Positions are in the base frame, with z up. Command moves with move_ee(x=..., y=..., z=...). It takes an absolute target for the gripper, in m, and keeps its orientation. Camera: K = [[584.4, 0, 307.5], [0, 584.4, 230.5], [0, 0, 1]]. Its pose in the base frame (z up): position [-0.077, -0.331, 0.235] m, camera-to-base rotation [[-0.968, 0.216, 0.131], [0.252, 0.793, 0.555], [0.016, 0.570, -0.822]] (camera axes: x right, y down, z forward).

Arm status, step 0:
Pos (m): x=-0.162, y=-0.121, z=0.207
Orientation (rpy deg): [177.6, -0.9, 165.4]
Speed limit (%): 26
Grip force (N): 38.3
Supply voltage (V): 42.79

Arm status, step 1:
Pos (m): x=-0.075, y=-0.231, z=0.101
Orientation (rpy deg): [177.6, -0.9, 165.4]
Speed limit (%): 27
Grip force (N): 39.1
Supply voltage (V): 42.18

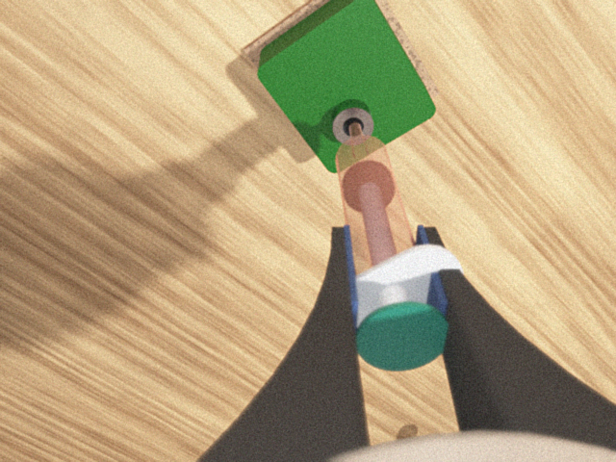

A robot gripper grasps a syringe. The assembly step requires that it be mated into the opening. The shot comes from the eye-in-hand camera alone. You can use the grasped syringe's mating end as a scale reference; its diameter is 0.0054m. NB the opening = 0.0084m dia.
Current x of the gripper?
-0.075 m
